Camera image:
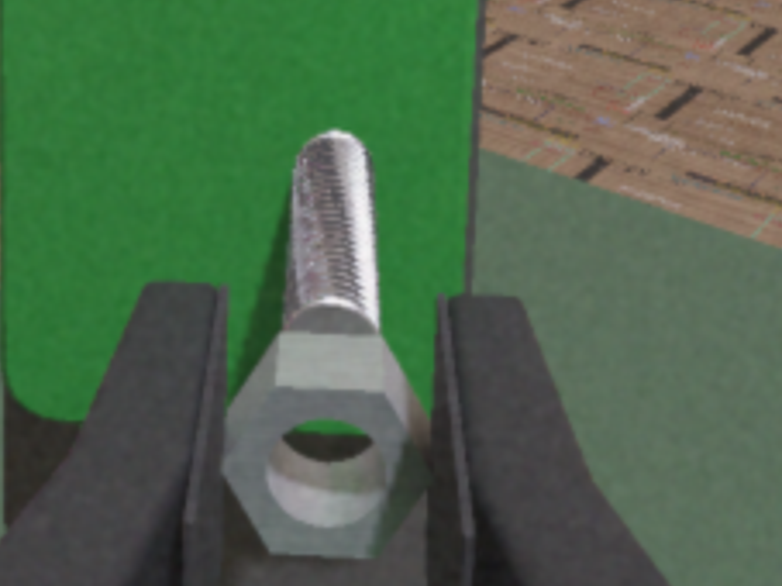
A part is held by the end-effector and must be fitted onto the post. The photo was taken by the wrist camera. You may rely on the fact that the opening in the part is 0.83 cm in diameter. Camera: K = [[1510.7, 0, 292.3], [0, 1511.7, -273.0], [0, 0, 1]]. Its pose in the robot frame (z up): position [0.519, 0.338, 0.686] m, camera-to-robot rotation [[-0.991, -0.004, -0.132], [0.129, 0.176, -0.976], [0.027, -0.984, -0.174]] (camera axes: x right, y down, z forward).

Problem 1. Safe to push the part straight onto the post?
Yes. It's lined up and straight, so guide it straight on.

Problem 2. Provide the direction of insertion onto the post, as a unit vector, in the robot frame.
[-0.17, -0.99, 0.00]

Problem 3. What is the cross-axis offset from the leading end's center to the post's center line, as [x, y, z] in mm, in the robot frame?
[-0.1, 0.0, 0.0]

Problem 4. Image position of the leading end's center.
x=328, y=412

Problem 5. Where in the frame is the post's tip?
x=330, y=344

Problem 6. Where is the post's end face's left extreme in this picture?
x=282, y=343

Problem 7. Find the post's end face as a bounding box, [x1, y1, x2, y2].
[282, 300, 379, 388]

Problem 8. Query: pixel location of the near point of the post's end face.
x=331, y=300

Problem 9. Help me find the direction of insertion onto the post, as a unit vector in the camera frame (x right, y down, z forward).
[0.04, -0.17, 0.98]

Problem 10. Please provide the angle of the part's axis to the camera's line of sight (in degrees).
34.3

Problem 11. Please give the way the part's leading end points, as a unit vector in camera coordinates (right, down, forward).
[0.04, -0.17, 0.98]

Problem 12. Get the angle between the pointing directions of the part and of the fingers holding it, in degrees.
0.3

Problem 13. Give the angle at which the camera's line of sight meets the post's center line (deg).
32.2

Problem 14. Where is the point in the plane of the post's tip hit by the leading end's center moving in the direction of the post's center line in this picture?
x=329, y=344
